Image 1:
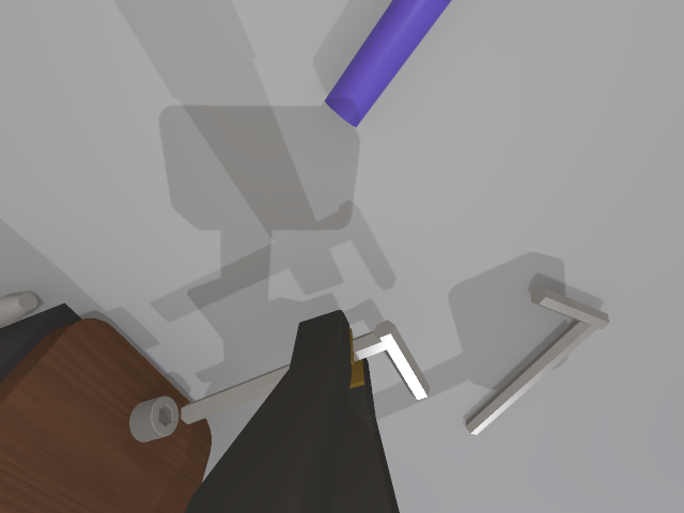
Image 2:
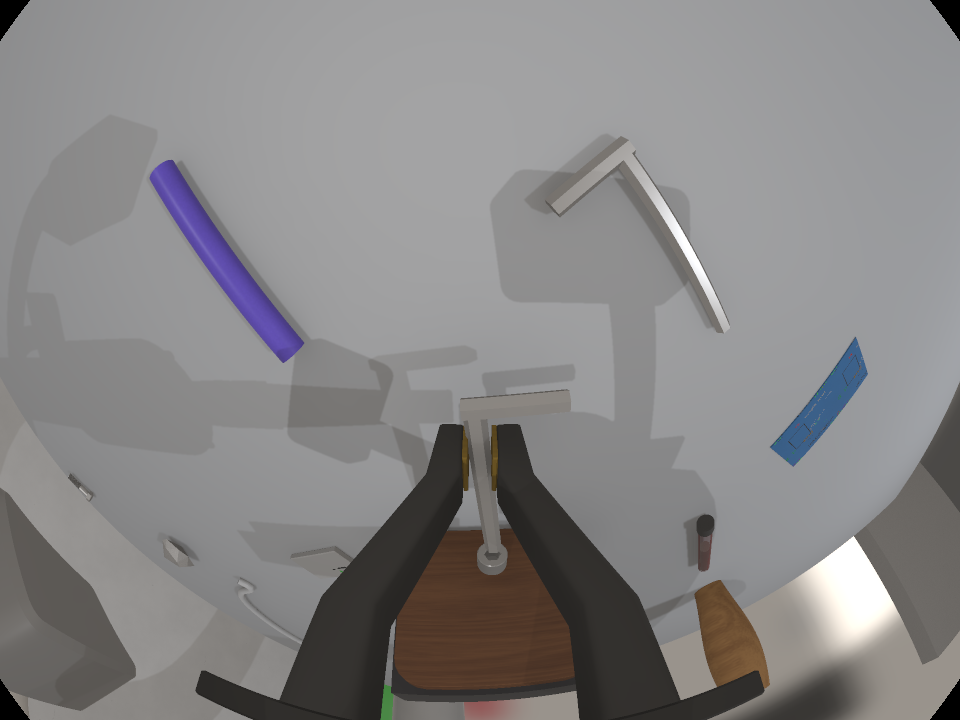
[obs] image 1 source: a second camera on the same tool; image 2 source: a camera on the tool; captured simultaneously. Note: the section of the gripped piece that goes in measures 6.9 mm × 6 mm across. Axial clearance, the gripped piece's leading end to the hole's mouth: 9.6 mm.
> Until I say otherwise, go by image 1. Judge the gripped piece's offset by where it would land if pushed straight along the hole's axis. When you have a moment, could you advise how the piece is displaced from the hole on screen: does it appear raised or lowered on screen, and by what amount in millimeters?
Lowered, 2 mm
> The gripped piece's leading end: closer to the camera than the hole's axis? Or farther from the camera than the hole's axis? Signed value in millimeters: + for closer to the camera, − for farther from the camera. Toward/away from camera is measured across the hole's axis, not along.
2
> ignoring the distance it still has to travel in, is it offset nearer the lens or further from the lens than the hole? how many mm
nearer the lens, 2 mm
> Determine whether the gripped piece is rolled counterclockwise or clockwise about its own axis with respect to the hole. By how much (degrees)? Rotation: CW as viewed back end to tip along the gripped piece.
2.8 degrees clockwise
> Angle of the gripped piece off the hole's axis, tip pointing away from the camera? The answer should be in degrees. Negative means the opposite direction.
3.9
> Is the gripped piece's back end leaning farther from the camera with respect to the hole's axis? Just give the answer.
No
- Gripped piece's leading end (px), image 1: [186, 414]
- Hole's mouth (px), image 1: [166, 415]
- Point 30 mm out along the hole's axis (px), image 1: [239, 393]
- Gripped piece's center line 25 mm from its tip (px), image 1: [245, 391]
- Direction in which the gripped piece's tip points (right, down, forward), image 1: [-0.88, 0.40, 0.23]
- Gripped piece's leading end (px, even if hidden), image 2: [493, 547]
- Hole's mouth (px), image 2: [492, 553]
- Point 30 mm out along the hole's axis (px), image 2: [494, 517]
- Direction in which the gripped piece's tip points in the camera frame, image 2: [0.10, 0.86, 0.50]
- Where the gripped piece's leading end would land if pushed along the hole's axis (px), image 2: [492, 557]
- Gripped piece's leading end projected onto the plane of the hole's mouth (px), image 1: [163, 421]
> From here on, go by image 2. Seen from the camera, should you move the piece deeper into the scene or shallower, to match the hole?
Deeper
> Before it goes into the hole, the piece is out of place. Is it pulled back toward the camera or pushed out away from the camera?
Pulled back
